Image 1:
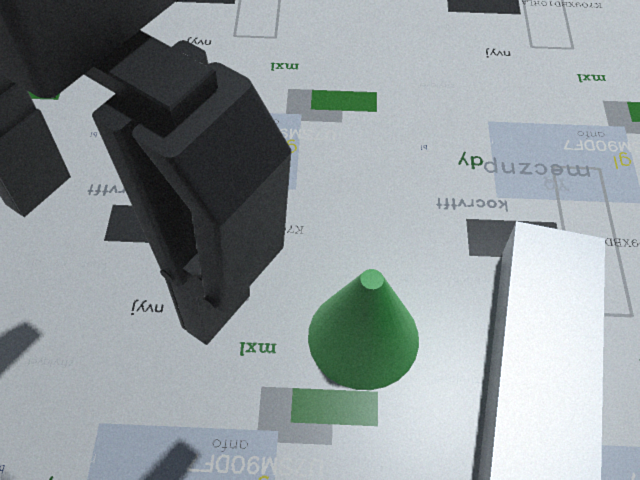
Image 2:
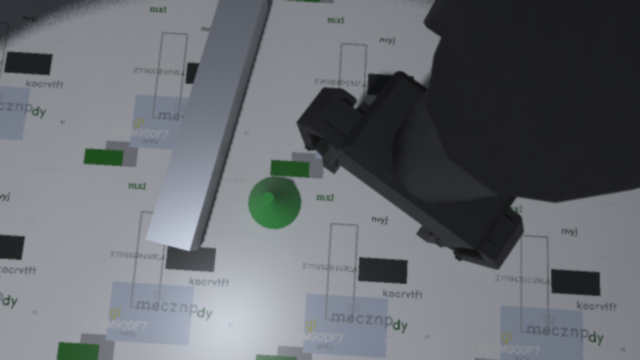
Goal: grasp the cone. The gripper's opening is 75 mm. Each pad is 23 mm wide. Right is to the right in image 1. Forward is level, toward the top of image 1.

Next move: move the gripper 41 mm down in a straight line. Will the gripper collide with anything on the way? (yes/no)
no
